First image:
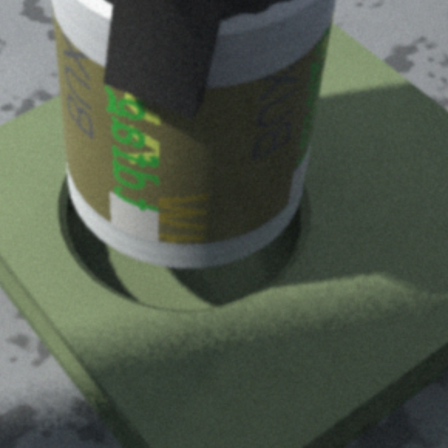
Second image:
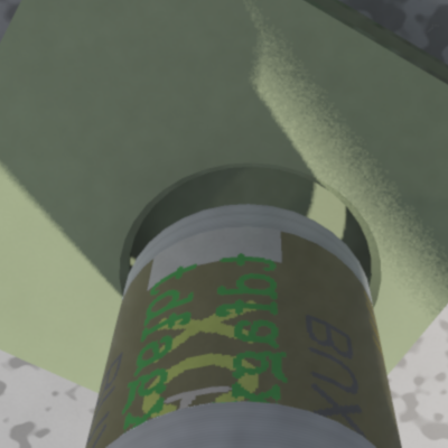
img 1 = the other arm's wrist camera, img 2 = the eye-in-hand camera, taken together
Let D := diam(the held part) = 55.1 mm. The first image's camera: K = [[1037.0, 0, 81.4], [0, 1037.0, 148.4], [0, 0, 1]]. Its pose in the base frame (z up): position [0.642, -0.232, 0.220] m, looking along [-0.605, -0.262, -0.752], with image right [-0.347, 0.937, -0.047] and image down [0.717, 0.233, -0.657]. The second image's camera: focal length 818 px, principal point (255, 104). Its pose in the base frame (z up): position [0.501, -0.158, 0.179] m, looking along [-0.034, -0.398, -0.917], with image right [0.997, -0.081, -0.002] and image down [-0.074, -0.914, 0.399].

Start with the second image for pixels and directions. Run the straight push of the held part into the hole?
Yes. It's lined up and straight, so push it straight in.
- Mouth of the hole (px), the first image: (183, 204)
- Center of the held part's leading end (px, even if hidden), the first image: (184, 177)
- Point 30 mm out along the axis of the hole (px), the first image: (186, 121)
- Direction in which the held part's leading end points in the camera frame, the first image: [0.05, 0.66, 0.75]
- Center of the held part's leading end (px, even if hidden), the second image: (247, 305)
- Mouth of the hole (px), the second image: (250, 279)
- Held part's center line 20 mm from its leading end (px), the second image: (246, 368)
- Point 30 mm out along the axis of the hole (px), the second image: (249, 367)
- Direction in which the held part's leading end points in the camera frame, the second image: [0.00, -0.40, 0.92]
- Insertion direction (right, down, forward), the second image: [0.00, -0.40, 0.92]
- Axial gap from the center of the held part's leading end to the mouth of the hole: 10 mm
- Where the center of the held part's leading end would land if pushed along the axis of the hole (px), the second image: (247, 279)
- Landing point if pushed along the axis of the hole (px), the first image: (183, 202)

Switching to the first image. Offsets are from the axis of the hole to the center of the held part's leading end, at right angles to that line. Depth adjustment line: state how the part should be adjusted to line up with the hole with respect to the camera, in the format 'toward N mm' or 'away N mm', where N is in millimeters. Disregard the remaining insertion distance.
toward 1 mm

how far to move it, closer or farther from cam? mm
closer, 1 mm
